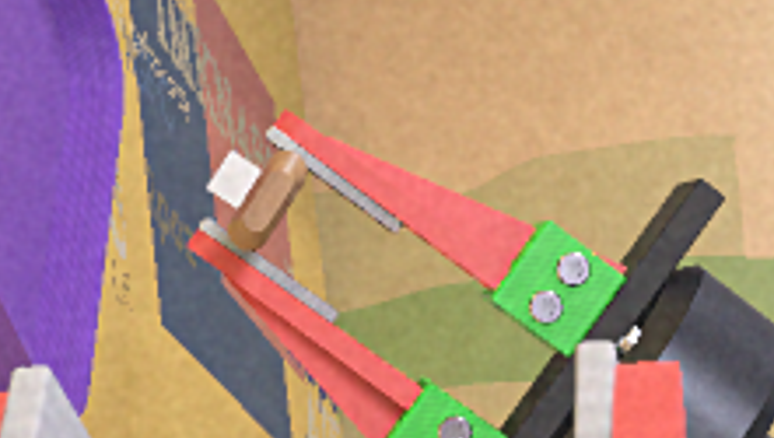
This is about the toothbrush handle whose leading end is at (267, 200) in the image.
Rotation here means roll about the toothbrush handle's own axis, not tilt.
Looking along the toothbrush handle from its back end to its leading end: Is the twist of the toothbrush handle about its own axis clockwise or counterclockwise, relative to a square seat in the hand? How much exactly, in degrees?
3° clockwise
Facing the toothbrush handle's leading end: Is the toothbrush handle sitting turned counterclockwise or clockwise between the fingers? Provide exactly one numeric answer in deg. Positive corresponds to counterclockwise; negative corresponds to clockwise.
3
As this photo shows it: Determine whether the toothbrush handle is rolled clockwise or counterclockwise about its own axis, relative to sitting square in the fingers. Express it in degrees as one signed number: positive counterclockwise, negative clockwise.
3
